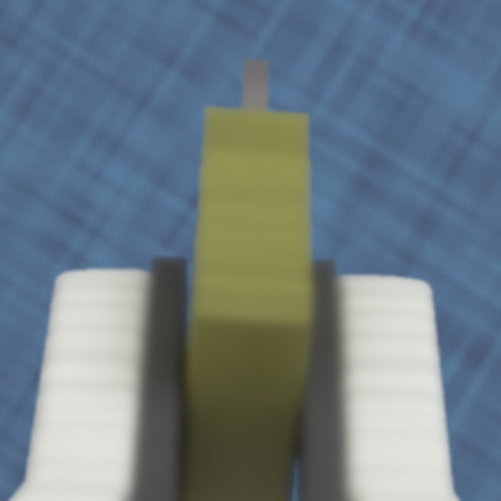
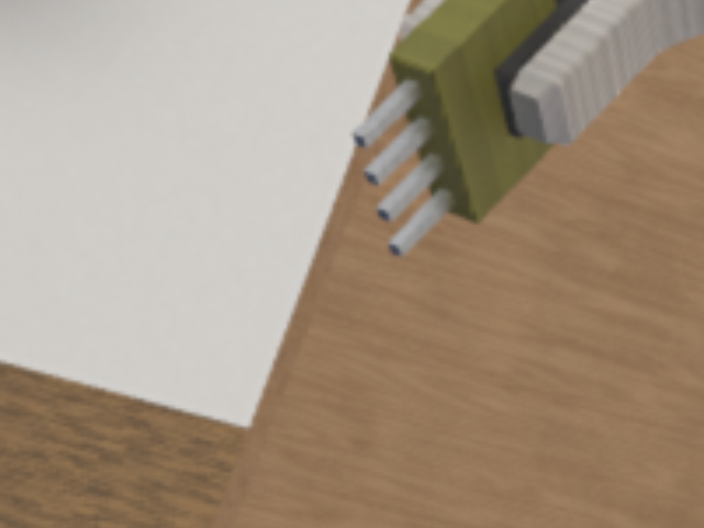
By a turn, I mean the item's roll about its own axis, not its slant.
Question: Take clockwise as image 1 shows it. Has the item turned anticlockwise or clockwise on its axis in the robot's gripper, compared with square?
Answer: Clockwise
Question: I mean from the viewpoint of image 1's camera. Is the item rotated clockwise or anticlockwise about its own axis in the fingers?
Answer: Clockwise
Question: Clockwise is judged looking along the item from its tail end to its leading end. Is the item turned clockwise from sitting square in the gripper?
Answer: Yes
